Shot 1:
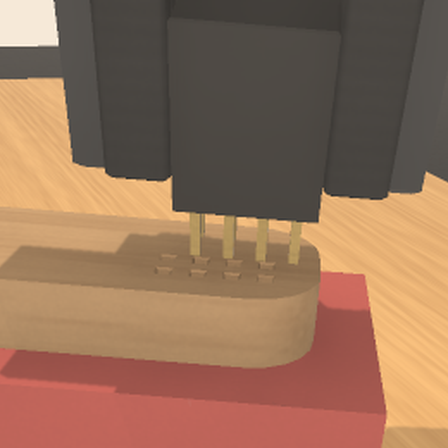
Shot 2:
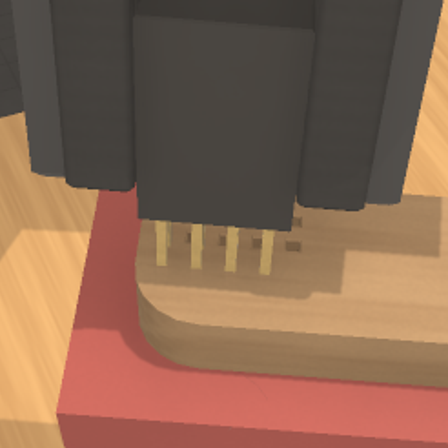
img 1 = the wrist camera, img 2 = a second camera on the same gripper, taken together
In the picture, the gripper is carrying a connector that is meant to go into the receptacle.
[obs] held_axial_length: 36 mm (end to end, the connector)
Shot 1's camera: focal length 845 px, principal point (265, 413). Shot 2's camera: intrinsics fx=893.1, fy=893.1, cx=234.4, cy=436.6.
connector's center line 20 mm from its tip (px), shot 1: (251, 128)
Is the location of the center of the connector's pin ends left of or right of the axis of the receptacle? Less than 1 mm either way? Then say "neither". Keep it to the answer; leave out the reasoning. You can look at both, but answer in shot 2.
left
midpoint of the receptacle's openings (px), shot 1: (215, 268)
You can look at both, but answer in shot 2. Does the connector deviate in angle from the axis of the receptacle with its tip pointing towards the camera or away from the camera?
towards
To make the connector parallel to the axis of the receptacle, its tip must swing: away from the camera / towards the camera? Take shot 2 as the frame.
away
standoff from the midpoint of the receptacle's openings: 1 mm
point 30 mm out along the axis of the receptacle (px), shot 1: (224, 56)
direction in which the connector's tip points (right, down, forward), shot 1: [-0.06, 0.69, 0.72]
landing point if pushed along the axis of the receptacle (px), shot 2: (214, 261)
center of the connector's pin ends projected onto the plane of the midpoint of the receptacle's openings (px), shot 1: (245, 252)
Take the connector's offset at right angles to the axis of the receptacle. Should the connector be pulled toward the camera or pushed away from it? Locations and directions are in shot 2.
pushed
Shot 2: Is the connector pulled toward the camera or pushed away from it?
pulled
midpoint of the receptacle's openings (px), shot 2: (244, 228)
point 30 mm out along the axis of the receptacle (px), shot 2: (256, 61)
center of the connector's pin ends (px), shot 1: (245, 247)
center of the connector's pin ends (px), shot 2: (214, 257)
